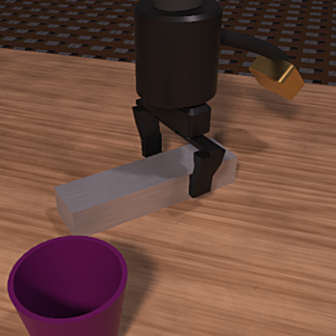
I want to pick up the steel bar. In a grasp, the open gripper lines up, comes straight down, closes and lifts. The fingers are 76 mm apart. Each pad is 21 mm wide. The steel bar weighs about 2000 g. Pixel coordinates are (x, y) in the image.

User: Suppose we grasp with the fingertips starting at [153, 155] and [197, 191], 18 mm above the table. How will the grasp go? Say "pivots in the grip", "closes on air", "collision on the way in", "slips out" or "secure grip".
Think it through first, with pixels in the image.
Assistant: Way in: clear.
The fingers overlap it by 13 mm from their tips.
Width at the pads: 45 mm
Once gripped, the pads press on it head-on.
Weight: about 2000 g
Center of mass: [149, 184], 30 mm horizontally from the middle of where it's gripped
That's more twist than the pads can resist.
Answer: pivots in the grip
